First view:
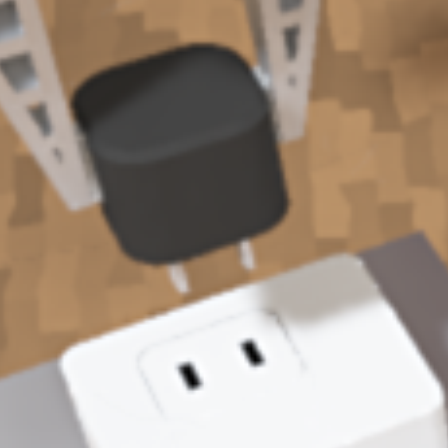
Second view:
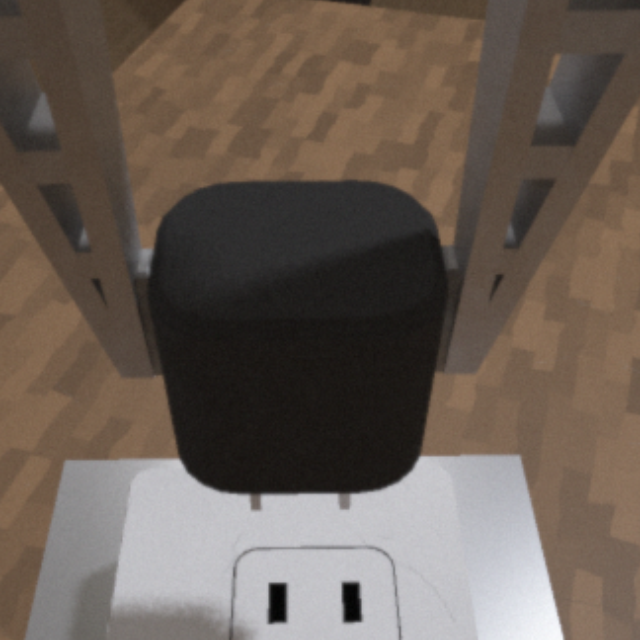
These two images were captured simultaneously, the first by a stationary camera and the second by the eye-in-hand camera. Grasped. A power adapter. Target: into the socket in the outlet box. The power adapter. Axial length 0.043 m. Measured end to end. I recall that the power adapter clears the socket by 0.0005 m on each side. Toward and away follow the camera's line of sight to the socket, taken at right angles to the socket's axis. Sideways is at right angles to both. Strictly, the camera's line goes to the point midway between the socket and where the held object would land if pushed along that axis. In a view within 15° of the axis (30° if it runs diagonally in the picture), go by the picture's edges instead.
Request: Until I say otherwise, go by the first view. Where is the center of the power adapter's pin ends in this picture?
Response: (212, 271)
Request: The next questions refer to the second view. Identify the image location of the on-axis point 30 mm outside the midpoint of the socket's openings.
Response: (316, 495)
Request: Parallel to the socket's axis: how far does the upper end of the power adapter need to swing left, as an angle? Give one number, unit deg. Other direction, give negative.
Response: 0
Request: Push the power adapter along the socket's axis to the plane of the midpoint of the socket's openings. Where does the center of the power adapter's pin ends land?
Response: (301, 589)
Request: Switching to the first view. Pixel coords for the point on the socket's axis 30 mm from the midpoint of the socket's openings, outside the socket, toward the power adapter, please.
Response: (193, 256)
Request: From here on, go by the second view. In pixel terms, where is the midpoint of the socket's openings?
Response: (314, 602)
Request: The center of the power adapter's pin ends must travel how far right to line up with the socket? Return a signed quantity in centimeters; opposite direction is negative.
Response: 0.23
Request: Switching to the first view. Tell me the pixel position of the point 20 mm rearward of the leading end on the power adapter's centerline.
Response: (192, 192)
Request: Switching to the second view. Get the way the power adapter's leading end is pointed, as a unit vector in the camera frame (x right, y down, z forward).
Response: [0.01, 0.61, 0.79]
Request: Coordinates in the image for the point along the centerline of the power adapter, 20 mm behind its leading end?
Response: (299, 397)
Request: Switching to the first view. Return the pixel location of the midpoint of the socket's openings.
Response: (221, 364)
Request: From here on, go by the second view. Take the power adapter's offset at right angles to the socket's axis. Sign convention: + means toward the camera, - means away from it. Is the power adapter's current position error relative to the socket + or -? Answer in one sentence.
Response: The error is -.
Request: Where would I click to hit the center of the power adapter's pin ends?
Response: (300, 494)
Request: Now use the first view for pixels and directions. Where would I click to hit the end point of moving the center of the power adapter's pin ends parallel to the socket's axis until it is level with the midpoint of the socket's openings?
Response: (236, 368)
